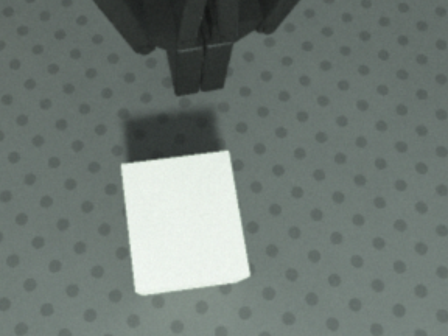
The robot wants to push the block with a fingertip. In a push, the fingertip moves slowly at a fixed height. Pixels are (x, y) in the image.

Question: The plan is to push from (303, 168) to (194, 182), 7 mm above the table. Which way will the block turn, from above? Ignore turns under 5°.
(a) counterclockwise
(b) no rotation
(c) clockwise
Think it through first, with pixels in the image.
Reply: In the image, it goes mostly left.
The center of mass is at (182, 227).
The push's line passes above the center of mass.
Pushing left, above the center of mass, turns it counterclockwise.
Answer: a
